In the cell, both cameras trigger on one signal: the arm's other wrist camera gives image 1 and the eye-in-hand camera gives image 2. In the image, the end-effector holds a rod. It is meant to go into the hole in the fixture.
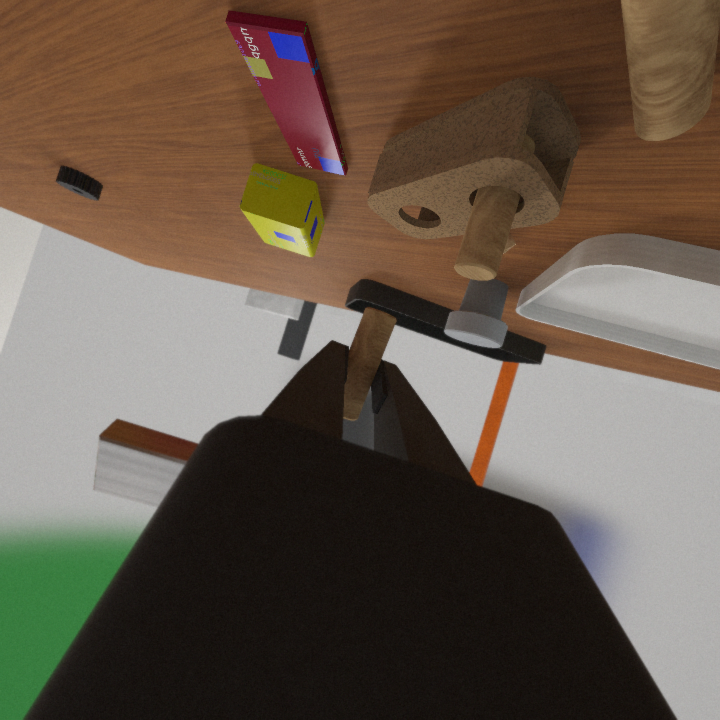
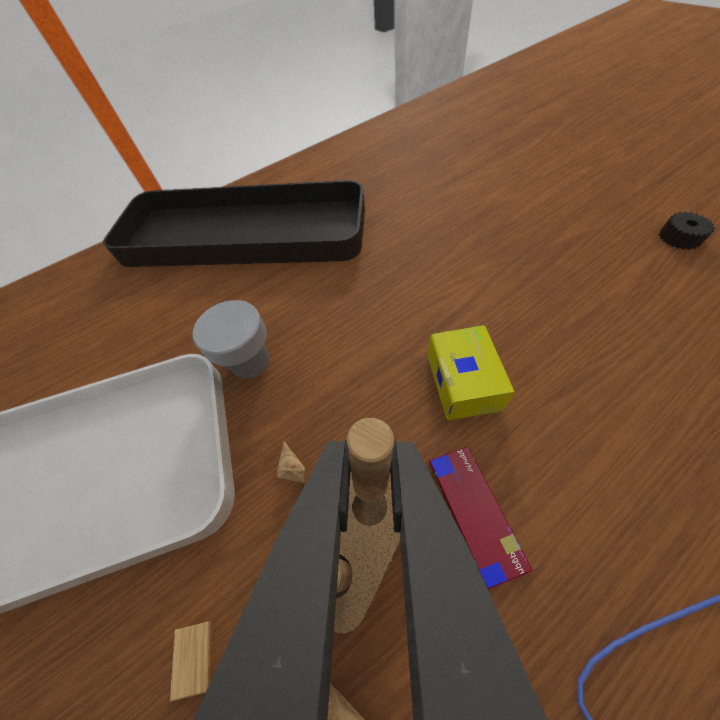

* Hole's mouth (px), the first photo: [419, 217]
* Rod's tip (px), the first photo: [381, 312]
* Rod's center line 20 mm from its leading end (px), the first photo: [364, 357]
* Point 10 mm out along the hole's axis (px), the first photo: [412, 239]
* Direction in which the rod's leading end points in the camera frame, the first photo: [0.37, -0.93, -0.04]
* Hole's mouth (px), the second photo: [369, 506]
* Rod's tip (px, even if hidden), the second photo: [370, 484]
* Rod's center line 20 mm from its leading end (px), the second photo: [370, 467]
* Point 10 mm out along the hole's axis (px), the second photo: [368, 502]
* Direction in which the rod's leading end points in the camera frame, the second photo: [0.02, 0.60, 0.80]
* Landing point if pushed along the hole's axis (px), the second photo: [375, 503]
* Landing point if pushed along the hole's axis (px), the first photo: [411, 215]
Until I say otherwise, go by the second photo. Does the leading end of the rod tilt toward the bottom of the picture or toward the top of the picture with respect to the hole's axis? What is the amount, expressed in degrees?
4.2° down
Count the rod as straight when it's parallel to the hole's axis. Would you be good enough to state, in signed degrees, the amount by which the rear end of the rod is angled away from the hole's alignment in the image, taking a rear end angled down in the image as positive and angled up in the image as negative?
-4.2°
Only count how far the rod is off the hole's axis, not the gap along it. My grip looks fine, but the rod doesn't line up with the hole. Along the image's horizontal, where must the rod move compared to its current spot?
To the left of it.
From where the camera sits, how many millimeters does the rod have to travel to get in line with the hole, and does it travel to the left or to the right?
3.1 mm, to the left
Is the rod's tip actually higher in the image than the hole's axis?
Yes
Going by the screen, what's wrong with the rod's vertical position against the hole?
It's high
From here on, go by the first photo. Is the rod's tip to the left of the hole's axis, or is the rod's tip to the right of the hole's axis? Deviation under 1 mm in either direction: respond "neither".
Left
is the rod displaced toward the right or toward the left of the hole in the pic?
toward the left
